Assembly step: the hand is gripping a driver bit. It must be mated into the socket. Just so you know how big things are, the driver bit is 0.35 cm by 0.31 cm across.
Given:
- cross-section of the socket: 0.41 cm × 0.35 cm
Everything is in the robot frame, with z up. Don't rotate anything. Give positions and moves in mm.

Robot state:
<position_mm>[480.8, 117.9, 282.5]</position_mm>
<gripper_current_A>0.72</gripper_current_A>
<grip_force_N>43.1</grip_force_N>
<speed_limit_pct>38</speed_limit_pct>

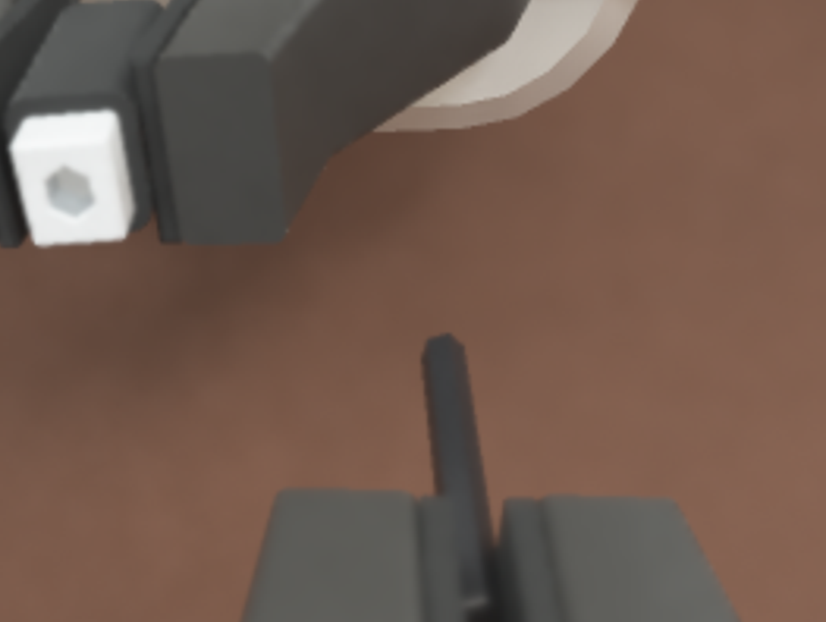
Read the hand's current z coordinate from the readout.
282.5 mm
